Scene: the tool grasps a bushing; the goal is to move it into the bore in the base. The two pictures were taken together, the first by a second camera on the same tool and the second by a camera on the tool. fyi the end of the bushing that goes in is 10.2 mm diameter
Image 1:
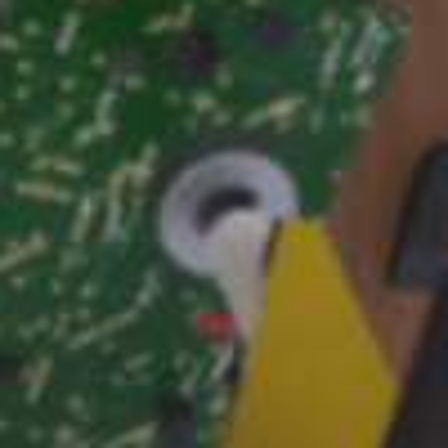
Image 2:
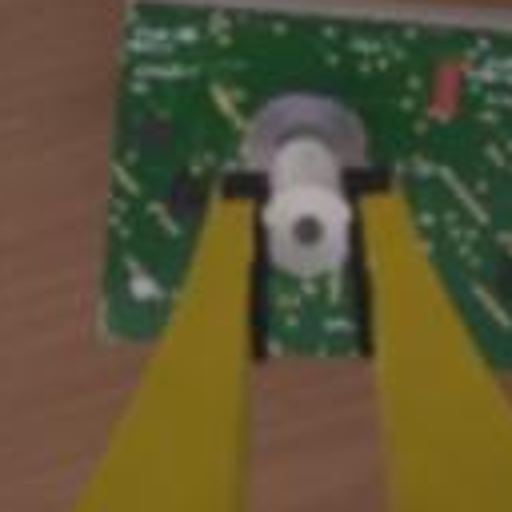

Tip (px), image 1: [238, 238]
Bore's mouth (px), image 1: [230, 217]
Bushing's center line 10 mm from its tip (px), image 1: [254, 274]
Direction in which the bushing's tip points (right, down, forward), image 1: [-0.26, -0.33, 0.91]
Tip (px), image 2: [305, 166]
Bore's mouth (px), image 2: [304, 156]
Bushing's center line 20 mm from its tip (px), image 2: [306, 204]
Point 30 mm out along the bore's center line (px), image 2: [307, 212]
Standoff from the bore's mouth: 6.1 mm
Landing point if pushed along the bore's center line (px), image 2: [304, 156]
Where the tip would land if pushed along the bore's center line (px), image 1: [230, 217]
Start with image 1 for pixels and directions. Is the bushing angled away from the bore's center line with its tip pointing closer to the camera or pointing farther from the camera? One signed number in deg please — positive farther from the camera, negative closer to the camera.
0.0
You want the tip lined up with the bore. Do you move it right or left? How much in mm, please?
0.0 mm
